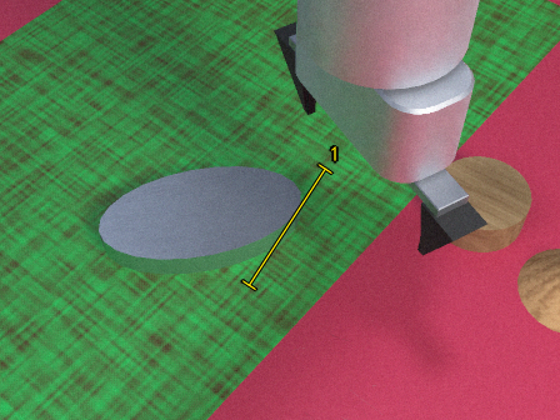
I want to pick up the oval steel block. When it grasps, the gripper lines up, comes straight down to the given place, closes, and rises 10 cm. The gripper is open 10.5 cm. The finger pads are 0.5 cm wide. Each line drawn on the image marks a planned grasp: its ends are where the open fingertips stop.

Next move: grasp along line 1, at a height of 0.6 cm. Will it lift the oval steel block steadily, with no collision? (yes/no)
no
